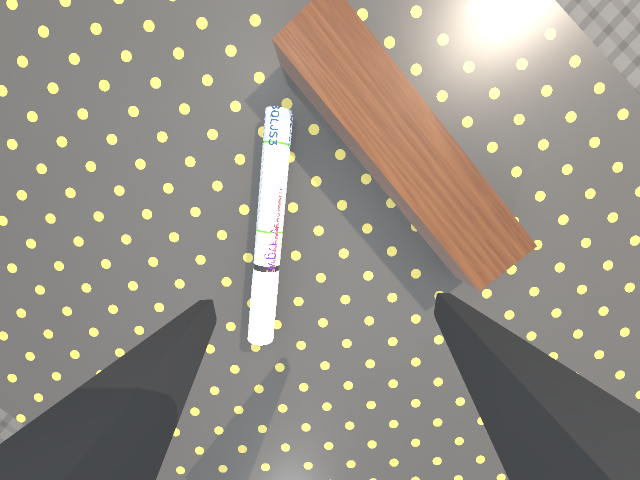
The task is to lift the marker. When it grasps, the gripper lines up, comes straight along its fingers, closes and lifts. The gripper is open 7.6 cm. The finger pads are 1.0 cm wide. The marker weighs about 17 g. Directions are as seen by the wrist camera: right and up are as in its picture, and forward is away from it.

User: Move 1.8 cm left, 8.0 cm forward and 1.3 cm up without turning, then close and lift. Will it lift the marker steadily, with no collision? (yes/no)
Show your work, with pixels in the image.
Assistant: Open fingertips: (232, 257) and (354, 253)
Their height above the table: 0.6 cm
Way in: clear.
The fingers overlap it by 1.1 cm from their tips.
Width at the pads: 1.5 cm
Once gripped, the pads press on it head-on.
Weight: about 17 g
Center of mass: (269, 232)
The pads can hold that.
Answer: yes

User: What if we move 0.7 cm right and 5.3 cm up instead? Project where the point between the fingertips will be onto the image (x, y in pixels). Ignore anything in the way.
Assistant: (344, 151)

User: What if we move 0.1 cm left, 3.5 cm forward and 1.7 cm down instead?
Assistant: (321, 325)

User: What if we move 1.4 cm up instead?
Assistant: (324, 265)

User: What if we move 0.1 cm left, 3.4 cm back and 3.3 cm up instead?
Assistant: (320, 194)

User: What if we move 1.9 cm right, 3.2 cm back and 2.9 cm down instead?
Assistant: (407, 465)

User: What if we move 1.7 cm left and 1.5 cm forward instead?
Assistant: (281, 297)

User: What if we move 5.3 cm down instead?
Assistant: (324, 458)

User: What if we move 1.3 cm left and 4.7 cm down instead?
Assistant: (287, 442)
